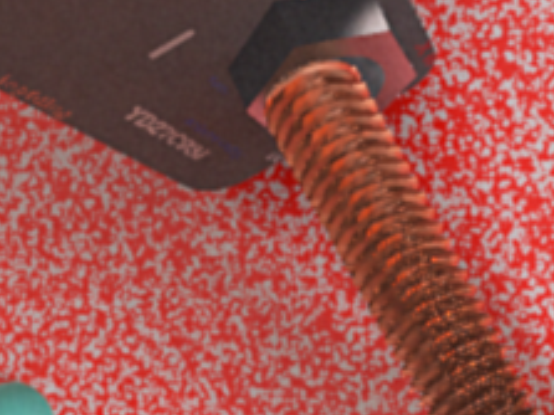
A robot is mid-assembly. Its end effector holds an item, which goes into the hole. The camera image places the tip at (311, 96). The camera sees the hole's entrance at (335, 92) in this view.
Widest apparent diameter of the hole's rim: 106 px
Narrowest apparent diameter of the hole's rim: 61 px
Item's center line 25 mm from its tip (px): (375, 214)
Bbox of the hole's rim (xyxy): [284, 56, 384, 125]
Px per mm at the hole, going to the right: 5.2
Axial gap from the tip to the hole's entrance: 2 mm
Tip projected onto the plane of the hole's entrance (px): (307, 87)
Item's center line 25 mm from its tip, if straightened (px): (366, 219)

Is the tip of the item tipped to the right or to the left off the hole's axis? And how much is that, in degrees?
4° left

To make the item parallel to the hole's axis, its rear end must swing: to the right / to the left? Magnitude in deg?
4° left

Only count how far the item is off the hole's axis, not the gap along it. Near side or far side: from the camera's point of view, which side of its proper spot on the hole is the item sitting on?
Near side

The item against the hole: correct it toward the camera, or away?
away
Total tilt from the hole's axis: 4°
